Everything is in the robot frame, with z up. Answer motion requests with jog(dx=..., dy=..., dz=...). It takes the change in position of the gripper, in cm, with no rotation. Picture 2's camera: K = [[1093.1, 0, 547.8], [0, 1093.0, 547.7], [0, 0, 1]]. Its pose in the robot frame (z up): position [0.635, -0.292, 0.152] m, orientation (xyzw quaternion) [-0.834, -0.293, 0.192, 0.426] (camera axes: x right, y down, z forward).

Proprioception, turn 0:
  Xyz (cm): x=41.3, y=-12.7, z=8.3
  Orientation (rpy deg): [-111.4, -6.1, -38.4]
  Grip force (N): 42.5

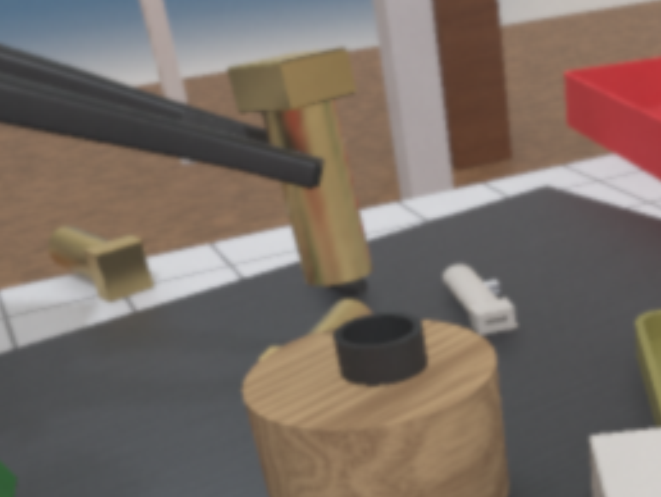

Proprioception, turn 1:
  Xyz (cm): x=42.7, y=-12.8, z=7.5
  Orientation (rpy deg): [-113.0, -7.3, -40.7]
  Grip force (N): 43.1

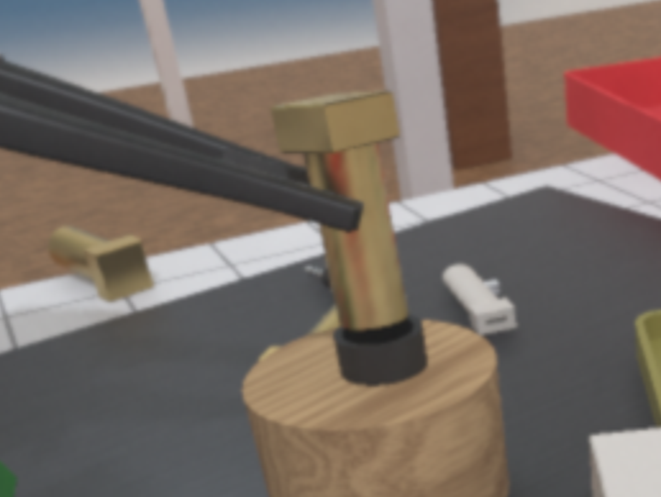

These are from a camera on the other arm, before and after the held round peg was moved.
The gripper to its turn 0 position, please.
jog(dx=-1.4, dy=0.1, dz=0.8)
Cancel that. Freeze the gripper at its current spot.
jog(dx=0.0, dy=0.0, dz=0.0)
